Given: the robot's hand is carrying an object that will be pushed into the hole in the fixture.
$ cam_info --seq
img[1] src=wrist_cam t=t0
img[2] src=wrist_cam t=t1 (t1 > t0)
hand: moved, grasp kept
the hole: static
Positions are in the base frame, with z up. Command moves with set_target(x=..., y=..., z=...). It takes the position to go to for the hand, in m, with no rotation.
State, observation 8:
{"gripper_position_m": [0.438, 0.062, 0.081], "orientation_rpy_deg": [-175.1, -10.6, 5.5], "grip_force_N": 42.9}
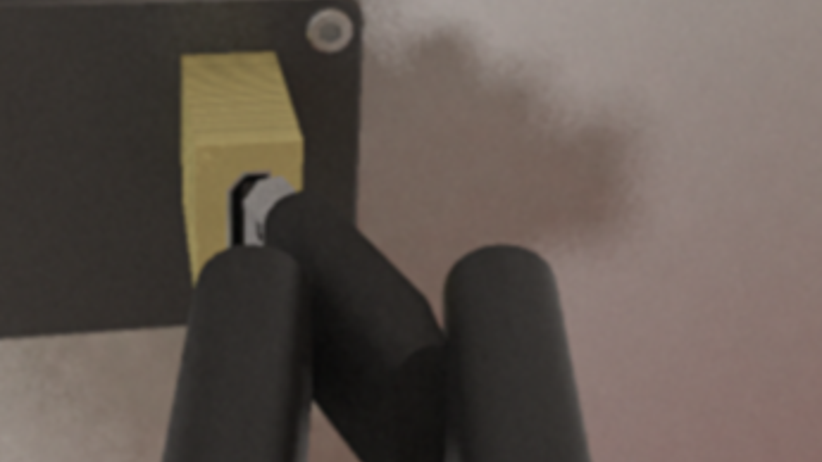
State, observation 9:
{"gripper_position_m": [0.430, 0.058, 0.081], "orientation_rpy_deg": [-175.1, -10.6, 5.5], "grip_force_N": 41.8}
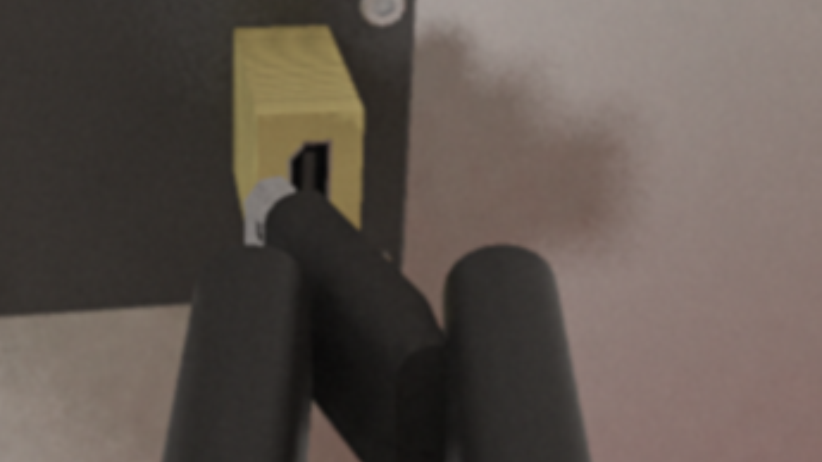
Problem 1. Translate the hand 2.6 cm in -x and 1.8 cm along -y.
set_target(x=0.404, y=0.040, z=0.081)

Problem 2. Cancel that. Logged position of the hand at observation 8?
[0.438, 0.062, 0.081]

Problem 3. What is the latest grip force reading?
41.8 N
